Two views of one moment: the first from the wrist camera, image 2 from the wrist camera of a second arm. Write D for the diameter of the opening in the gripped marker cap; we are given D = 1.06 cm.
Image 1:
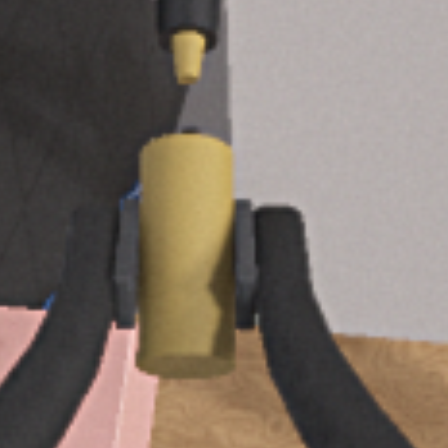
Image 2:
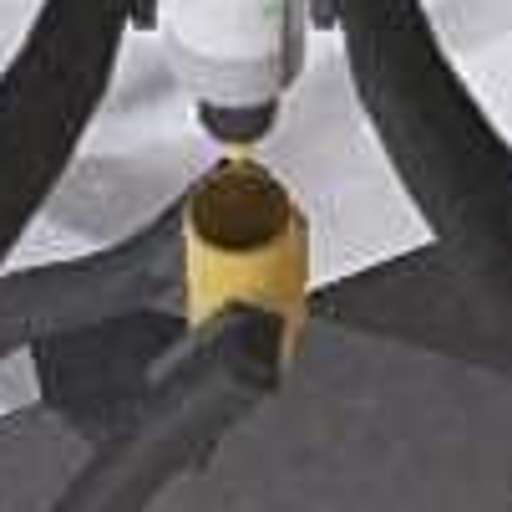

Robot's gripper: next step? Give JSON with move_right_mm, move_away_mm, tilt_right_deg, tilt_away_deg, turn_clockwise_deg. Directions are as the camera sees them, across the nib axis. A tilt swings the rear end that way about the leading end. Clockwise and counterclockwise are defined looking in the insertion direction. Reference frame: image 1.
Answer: {"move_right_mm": 0.0, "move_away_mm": 0.0, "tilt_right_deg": 0, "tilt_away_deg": 0, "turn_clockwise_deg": 0}
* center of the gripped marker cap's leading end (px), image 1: [187, 152]
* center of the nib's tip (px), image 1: [187, 80]
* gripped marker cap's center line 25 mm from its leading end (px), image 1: [185, 331]
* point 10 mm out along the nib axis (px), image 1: [187, 144]
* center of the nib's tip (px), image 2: [238, 149]
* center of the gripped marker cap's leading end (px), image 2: [239, 210]
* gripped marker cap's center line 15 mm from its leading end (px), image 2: [240, 285]
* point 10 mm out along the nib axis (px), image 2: [239, 204]
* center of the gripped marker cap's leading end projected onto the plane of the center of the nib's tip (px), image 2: [238, 149]
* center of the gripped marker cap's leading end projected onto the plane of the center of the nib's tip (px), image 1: [187, 80]
